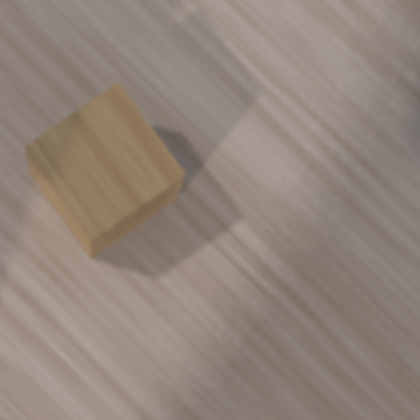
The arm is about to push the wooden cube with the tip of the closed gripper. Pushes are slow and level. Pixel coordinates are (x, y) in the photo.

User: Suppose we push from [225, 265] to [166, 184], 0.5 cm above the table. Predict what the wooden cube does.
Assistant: It slides, and turns counterclockwise by about 35° (seen from above).
